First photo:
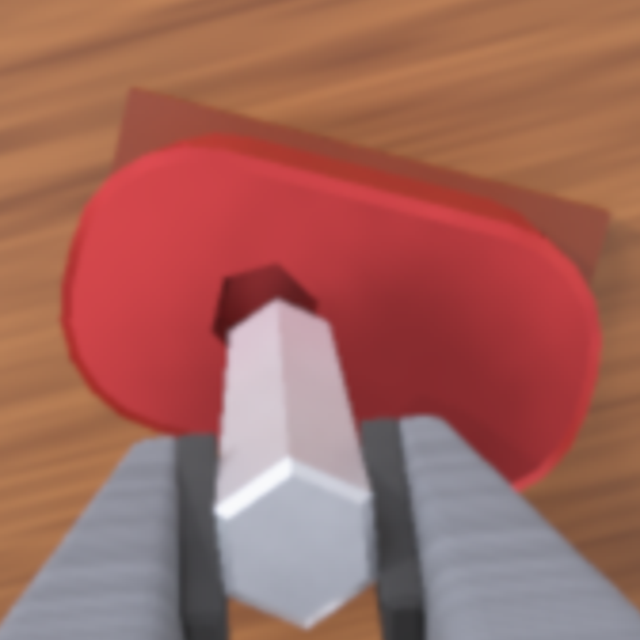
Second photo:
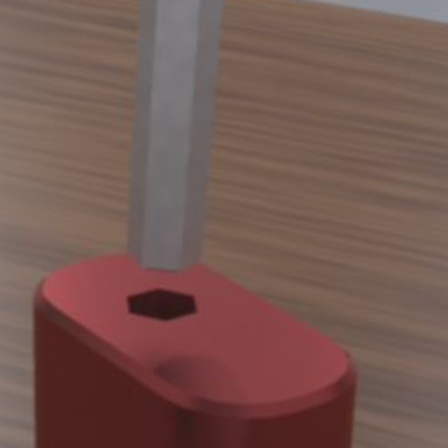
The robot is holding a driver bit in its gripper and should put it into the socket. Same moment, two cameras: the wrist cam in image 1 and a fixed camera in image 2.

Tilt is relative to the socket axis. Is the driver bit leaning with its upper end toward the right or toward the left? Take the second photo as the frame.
Its upper end is leaning toward the right.
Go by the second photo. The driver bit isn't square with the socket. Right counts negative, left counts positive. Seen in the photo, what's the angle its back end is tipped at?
-2°
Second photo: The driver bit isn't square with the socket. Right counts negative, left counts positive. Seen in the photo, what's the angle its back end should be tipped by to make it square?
2°
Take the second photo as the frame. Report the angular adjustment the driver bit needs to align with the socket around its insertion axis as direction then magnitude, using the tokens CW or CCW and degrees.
CW 20
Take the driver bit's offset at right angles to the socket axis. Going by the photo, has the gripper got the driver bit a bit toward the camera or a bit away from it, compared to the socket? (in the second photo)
A bit toward the camera, 3 mm.
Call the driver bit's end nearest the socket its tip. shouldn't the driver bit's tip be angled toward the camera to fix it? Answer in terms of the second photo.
yes
